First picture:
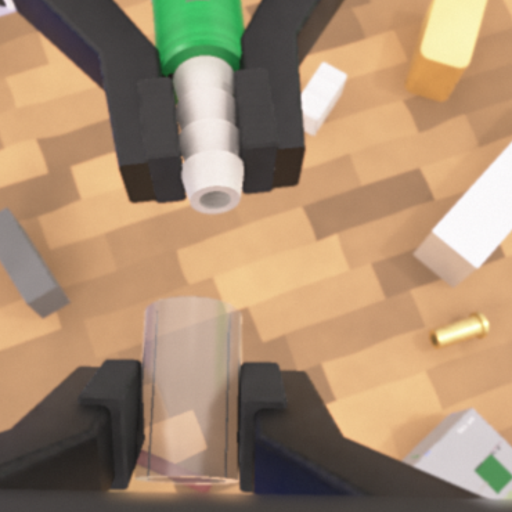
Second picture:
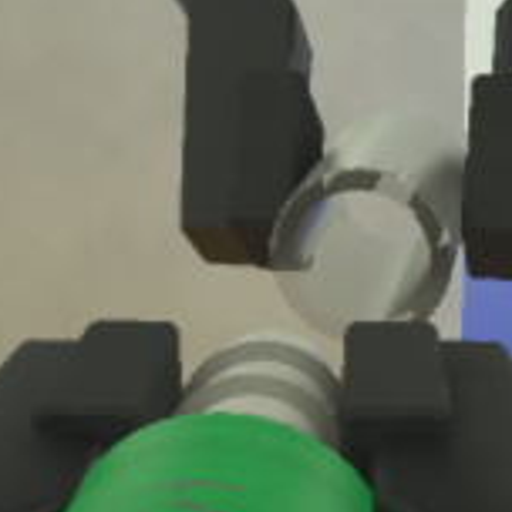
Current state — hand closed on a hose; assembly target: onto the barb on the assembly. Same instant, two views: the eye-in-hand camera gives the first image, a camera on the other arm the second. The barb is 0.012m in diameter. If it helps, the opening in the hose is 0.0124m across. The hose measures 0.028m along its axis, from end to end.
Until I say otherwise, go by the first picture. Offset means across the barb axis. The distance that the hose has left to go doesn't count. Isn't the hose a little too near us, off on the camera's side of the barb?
Yes

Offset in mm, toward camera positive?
3.6 mm

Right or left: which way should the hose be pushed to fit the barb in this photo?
It should be pushed to the right.

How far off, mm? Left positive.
5.5 mm

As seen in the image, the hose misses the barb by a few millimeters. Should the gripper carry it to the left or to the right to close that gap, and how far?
To the right, 5.5 mm

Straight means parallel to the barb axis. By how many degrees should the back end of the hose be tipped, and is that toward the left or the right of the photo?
6.3°, toward the right.
